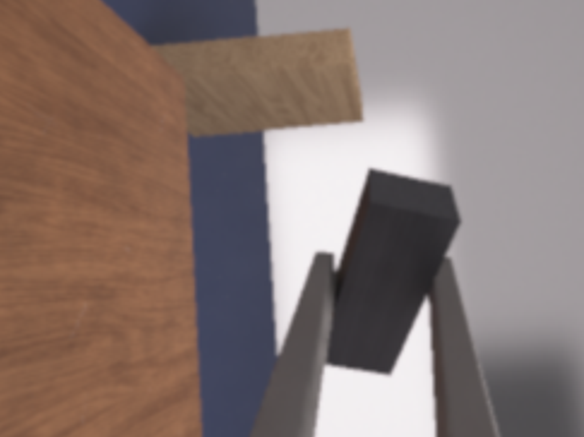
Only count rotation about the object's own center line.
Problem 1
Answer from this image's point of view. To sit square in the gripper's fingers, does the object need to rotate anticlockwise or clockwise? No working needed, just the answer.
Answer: anticlockwise
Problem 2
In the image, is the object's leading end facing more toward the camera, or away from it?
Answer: away
